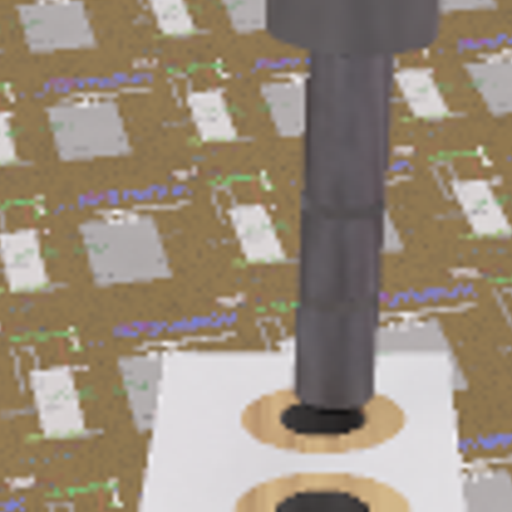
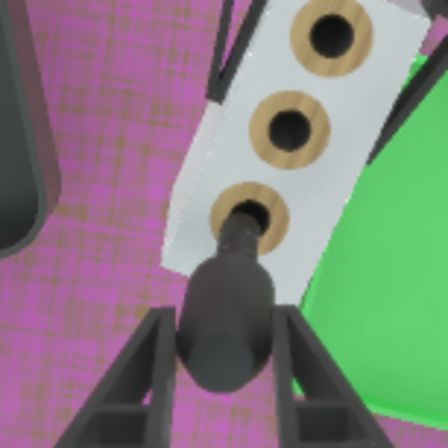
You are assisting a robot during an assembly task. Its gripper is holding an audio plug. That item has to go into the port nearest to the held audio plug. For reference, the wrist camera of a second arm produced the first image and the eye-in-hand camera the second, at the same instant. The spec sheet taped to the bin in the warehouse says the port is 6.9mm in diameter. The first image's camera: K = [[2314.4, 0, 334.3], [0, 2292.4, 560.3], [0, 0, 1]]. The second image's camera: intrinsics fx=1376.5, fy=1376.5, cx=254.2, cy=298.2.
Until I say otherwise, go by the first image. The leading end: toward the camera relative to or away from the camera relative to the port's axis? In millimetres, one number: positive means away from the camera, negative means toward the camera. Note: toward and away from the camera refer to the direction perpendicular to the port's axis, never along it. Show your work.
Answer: The first image: leading end at (332, 402), port at (323, 418)
The second image: leading end at (240, 230), port at (249, 219)
Let g be the gap along the axis, d the offset away from the first image's camera, and s the offset to the right in the first image
s ≈ 0.7 mm
In the first image it looks 1.2 mm out along the axis: 0.91 g + 0.42 d = 1.2
In the second image it looks 1.6 mm out along the axis: 0.32 g + 0.87 d - 0.37 s = 1.6
Solving: g = 0.4 mm, d = 2.0 mm
Answer: 2.0

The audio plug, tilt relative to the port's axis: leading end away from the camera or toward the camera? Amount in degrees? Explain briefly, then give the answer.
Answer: If it were straight, the audio plug would be seen about 65° from end-on
It's seen about 65° from end-on
Its tail end leans 65 - 65 = 0°
Answer: 0 deg

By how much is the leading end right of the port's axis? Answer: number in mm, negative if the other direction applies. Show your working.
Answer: Leading end at (332, 402), port at (323, 418)
Gap along the axis ≈ 0.4 mm
Pushed straight in, it lands at (332, 407)
Its miss has a component of 9.5 px right
Scale that way ≈ 12.77 px/mm
Offset = 9.5 / 12.77 = 0.7 mm
Answer: 0.7

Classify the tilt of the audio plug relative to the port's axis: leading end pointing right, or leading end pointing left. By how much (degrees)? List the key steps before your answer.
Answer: Leading end at (332, 402)
30 mm back along its center line: (352, 30)
If it were straight, that would be at (332, 28)
The difference has a component of 19.6 px right
At about 13.82 px/mm, that's 19.6 / 13.82 = 1.4 mm
Its tail end leans asin(1.4 / 30) = 3° that way, so its leading end points left
Answer: Left, 3 deg
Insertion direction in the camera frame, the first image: [0.00, 0.88, 0.48]
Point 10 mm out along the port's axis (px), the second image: (249, 240)
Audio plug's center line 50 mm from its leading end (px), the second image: (222, 350)
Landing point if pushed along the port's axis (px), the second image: (240, 229)

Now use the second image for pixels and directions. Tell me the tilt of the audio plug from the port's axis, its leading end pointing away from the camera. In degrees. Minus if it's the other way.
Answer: 2

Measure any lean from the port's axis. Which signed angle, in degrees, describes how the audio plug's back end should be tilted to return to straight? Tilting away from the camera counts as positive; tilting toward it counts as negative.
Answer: +2°

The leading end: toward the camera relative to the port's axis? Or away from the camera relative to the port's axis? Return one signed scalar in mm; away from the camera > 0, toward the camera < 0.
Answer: 1.6

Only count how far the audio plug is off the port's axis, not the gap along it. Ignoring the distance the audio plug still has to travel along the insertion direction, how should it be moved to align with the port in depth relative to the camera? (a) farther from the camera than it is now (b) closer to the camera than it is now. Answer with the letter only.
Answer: b
